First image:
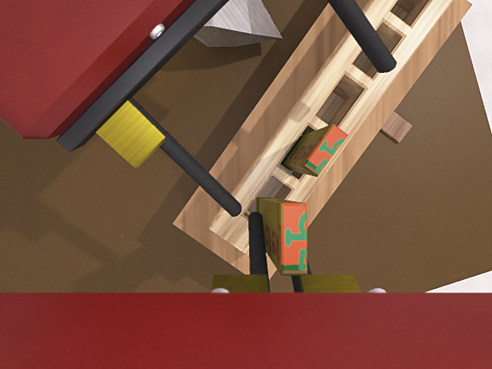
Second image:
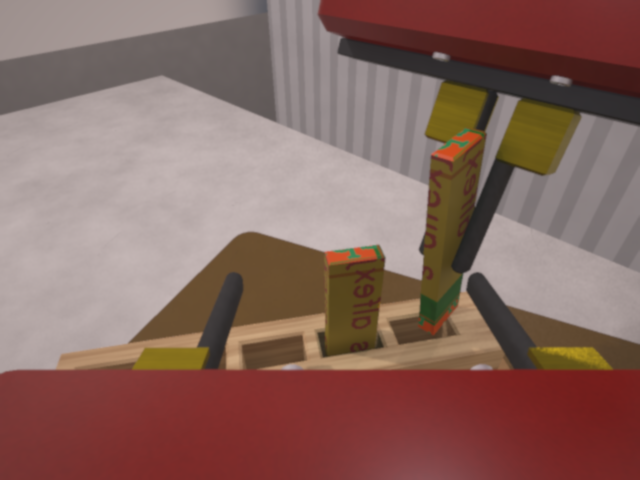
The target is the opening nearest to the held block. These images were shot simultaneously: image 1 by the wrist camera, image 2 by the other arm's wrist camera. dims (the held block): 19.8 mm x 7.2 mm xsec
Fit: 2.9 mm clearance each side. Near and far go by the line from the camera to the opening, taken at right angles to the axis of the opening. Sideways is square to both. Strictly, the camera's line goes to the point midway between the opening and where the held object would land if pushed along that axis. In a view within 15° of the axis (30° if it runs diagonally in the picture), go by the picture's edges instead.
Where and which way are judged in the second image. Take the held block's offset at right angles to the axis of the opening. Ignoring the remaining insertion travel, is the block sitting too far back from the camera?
Yes.
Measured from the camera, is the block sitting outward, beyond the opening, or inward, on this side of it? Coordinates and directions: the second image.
Outward
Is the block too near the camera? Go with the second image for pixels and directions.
No
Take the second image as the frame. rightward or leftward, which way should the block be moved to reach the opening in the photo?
leftward
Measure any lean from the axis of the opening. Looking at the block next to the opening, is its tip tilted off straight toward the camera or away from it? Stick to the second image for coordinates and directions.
Its tip is tilted off away from the camera.
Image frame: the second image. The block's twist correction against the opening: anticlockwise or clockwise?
The twist correction is clockwise.
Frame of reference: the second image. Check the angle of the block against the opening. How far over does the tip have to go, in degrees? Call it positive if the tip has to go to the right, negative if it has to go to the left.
-5°
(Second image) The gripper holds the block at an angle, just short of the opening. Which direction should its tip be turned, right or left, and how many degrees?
Left, 5 degrees
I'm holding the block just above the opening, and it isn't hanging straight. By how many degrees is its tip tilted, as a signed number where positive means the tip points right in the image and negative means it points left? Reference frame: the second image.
5°
